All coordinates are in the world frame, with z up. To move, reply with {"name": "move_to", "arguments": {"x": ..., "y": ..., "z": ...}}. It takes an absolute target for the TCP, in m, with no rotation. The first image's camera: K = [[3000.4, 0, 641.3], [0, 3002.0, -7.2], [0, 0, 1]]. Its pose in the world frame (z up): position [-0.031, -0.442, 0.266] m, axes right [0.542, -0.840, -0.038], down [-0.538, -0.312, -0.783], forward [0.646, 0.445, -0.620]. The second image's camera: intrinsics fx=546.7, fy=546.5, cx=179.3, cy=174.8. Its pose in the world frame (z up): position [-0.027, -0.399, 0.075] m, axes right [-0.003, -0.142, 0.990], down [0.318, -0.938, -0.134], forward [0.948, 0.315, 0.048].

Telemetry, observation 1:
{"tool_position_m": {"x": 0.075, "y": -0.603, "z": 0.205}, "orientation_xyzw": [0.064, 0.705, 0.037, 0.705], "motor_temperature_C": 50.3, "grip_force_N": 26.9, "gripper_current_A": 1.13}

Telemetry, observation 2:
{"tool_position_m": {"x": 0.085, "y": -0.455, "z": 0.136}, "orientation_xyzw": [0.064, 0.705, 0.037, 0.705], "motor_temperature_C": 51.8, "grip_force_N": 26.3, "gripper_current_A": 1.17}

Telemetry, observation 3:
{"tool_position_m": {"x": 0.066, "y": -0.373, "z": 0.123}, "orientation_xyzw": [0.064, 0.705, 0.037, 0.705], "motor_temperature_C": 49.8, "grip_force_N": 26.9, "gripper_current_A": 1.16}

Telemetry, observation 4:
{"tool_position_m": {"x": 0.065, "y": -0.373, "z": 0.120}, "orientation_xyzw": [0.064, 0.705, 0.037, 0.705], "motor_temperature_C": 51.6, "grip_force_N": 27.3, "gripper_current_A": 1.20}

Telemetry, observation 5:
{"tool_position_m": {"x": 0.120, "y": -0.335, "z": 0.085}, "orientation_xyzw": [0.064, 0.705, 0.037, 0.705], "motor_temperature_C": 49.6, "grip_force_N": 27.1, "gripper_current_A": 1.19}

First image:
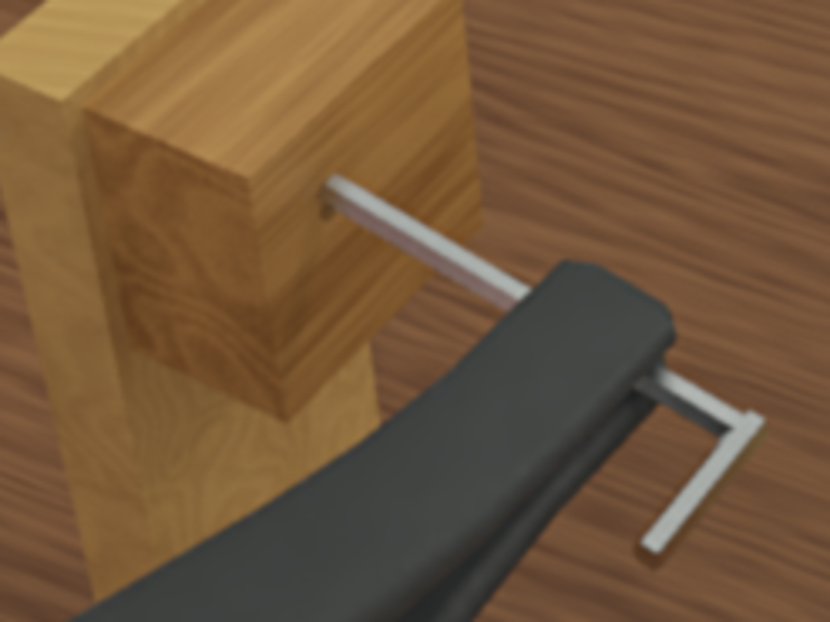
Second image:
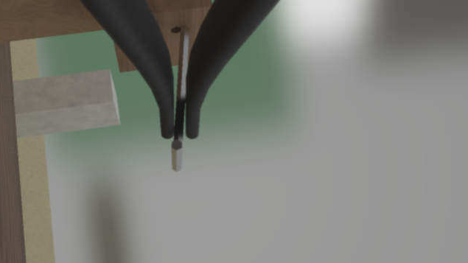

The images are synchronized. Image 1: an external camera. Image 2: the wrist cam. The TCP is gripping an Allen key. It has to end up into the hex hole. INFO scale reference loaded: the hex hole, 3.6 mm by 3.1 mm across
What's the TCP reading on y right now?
-0.335
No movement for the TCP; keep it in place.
{"name": "move_to", "arguments": {"x": 0.120, "y": -0.335, "z": 0.085}}
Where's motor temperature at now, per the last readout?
49.6 C
